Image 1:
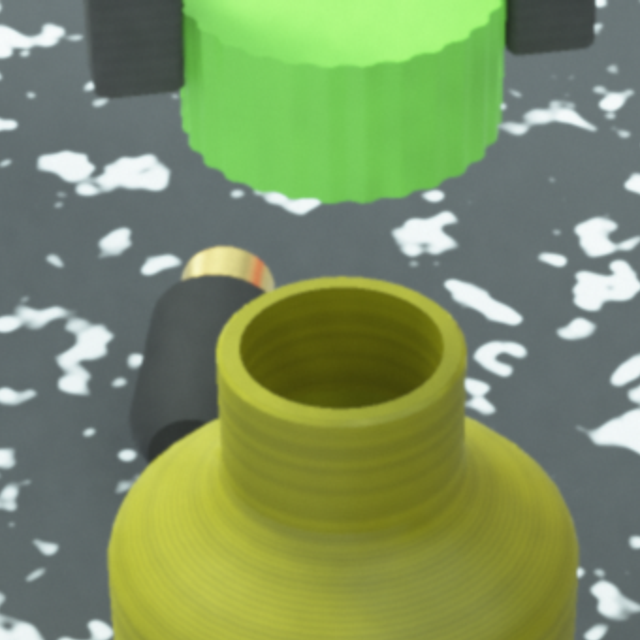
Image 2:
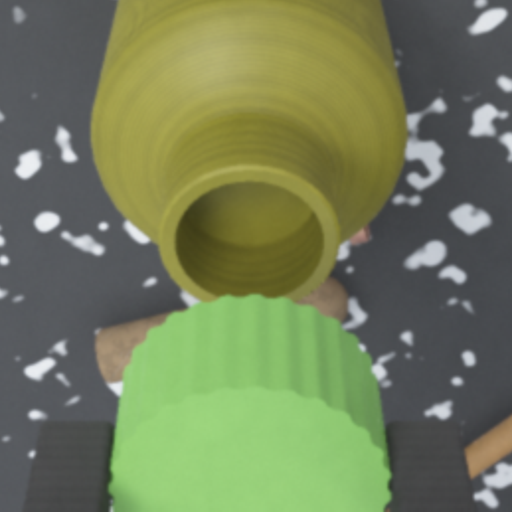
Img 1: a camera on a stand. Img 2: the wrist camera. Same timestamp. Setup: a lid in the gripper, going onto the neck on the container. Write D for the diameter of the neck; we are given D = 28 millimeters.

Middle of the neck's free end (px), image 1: [341, 346]
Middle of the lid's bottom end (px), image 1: [341, 114]
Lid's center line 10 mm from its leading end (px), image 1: [341, 30]
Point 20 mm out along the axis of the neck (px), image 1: [340, 195]
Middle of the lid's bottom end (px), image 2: [249, 395]
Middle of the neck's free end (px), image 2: [249, 243]
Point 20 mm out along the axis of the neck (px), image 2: [249, 332]
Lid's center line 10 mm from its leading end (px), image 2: [249, 455]
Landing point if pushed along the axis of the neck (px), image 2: [249, 249]
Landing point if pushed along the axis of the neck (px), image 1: [343, 351]
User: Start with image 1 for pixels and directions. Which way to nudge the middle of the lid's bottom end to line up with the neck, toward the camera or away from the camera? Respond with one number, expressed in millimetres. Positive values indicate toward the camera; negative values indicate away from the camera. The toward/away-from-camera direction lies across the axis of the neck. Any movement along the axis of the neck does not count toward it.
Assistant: -1
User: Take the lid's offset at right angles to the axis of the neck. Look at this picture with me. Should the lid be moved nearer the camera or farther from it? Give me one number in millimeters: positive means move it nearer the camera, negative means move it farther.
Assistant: -1 mm
